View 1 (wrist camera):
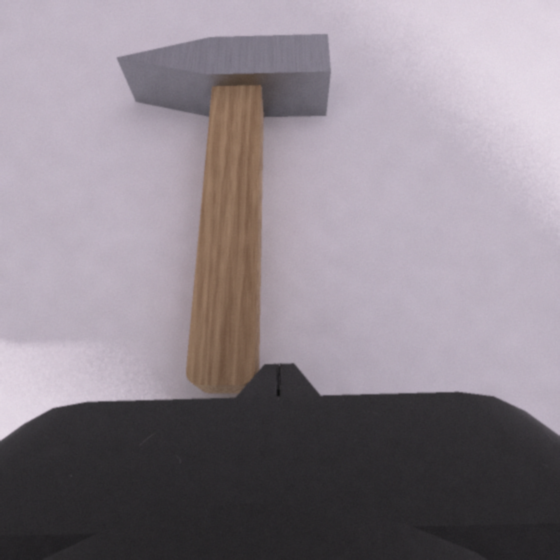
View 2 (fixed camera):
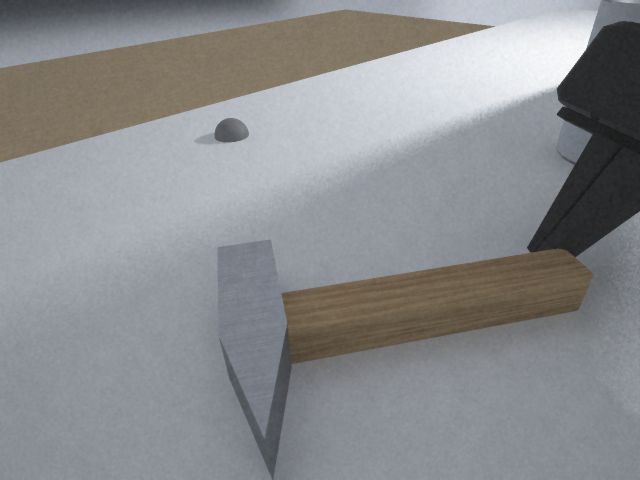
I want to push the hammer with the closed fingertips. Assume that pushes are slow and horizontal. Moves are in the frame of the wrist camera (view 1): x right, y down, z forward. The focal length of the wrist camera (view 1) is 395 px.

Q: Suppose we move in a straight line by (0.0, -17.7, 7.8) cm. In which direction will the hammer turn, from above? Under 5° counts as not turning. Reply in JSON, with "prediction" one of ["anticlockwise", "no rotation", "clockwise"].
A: {"prediction": "anticlockwise"}

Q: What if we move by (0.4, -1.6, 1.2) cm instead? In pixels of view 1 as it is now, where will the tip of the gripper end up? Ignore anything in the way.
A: (289, 340)

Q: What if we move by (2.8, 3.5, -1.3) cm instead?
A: (356, 490)
